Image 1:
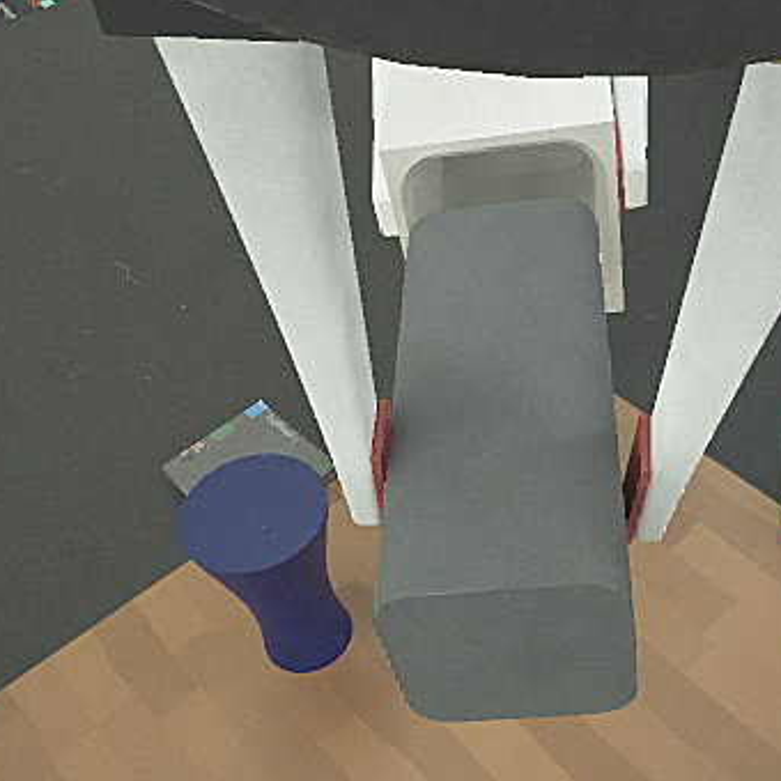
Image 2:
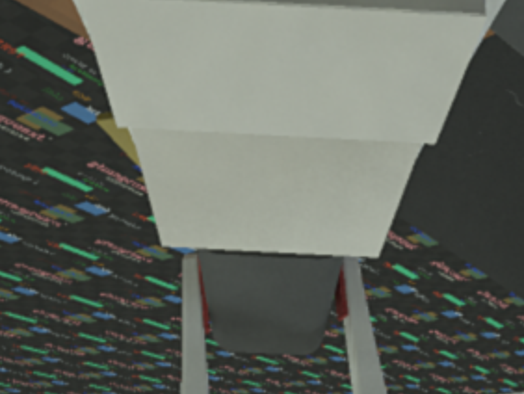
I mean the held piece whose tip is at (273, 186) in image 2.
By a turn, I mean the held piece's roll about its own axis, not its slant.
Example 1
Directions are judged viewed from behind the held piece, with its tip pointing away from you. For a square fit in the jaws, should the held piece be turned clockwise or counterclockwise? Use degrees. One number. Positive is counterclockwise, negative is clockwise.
-9
